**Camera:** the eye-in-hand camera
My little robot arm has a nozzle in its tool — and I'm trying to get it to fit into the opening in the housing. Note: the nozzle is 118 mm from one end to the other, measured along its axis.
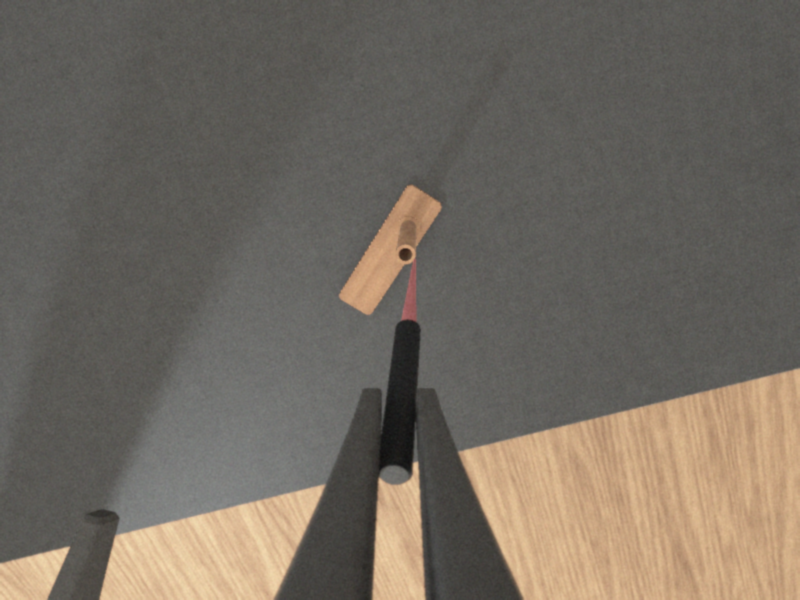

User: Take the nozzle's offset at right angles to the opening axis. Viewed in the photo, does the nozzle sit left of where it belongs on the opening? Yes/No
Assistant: No
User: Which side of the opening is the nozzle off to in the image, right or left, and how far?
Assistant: Right, 4 mm
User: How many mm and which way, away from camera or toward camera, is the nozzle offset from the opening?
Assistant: 1 mm away from the camera.
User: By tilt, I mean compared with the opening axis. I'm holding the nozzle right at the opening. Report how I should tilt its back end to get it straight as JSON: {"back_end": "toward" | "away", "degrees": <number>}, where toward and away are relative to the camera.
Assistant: {"back_end": "toward", "degrees": 11}
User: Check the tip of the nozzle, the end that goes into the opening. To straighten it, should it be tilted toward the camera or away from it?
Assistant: Away from it
